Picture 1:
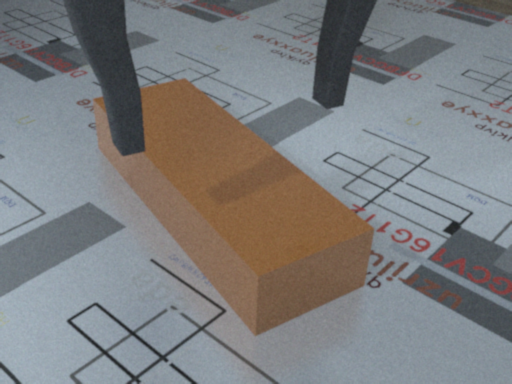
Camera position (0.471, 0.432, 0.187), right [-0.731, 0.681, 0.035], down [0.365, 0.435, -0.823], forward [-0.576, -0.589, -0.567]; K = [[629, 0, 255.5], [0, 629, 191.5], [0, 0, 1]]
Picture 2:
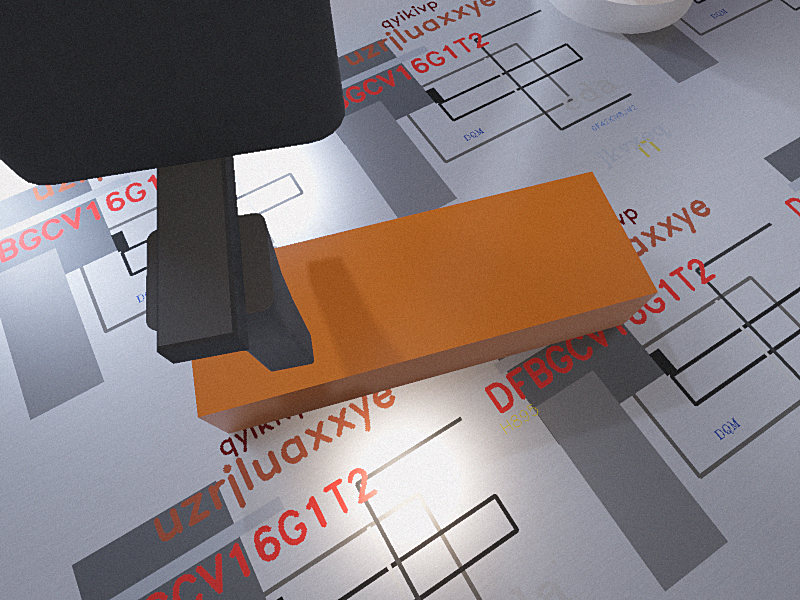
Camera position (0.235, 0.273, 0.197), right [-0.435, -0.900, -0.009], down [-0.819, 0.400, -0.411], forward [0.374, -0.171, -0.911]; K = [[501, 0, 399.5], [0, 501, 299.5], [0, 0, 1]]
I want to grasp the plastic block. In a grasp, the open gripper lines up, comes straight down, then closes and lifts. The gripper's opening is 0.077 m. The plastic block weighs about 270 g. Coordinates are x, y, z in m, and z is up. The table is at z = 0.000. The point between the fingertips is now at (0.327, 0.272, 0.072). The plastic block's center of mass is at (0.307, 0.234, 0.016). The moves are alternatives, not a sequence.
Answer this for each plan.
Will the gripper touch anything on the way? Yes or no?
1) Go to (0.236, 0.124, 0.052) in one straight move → No
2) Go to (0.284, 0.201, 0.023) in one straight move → Yes
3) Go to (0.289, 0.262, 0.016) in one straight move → Yes
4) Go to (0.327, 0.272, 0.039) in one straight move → No
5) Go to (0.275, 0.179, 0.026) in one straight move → Yes
